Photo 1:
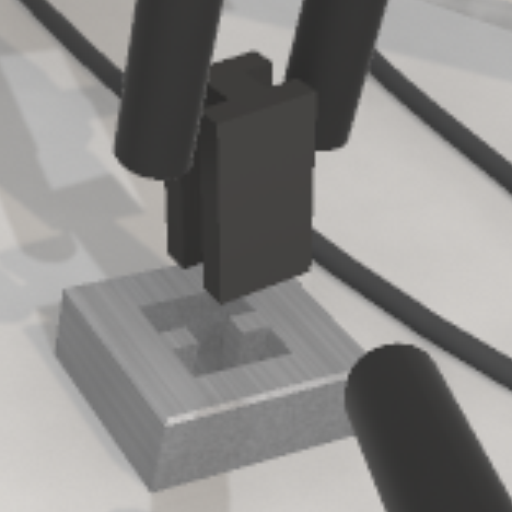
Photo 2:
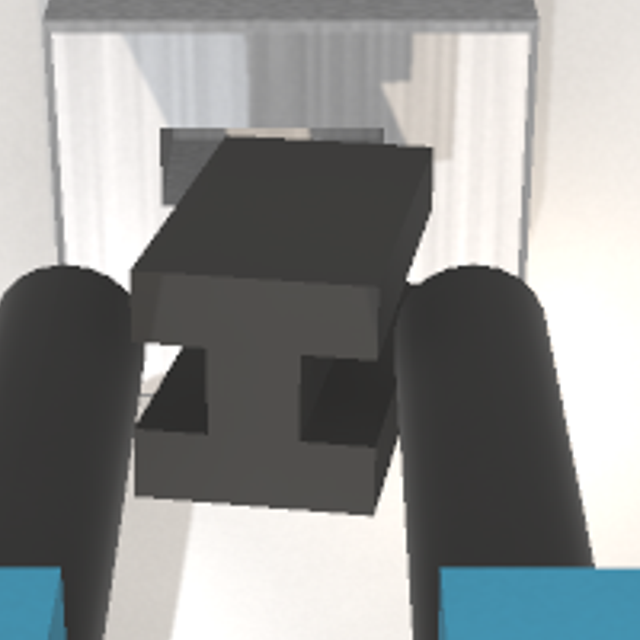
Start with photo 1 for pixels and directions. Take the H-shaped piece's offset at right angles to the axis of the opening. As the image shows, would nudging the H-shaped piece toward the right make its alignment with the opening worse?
Yes
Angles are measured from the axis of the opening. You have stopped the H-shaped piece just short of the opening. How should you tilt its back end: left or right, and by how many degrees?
Right, 11°
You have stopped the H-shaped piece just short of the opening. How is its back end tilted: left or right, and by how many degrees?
Left, 11°
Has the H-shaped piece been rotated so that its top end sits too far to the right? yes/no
no
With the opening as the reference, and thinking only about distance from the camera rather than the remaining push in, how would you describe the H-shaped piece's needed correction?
Closer to the camera
